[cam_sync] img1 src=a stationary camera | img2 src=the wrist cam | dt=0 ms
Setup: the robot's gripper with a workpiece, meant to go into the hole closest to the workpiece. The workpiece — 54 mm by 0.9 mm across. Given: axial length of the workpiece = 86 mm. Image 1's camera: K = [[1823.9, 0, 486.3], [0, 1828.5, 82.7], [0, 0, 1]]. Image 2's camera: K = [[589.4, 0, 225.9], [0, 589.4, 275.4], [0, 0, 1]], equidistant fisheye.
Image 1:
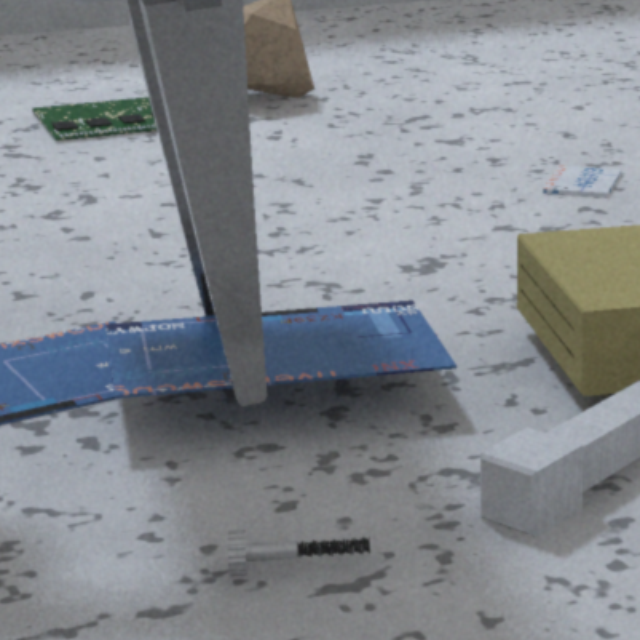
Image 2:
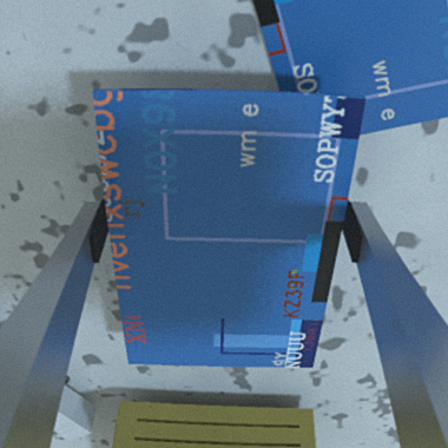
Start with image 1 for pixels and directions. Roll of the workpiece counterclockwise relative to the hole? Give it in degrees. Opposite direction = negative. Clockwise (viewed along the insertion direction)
1
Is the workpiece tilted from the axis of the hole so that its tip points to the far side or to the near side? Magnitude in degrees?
far side, 1 degree
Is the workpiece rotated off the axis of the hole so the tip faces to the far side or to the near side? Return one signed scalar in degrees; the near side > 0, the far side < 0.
-1
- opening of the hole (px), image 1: [546, 322]
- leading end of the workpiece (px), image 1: [434, 332]
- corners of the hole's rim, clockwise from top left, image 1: [521, 289], [573, 354], [573, 358], [521, 293]
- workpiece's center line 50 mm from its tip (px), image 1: [249, 347]
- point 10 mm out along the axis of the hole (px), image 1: [510, 325]
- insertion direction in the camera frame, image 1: [0.97, -0.05, 0.23]
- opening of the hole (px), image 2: [218, 423]
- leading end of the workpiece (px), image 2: [220, 365]
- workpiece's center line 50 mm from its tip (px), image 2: [225, 232]
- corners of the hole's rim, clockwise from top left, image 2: [140, 418], [296, 424], [296, 427], [140, 421]
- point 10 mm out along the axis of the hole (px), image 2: [218, 407]
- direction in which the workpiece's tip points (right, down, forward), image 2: [-0.03, 0.72, 0.69]
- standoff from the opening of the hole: 31.4 mm
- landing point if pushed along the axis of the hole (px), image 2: [218, 423]
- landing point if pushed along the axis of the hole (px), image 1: [546, 322]
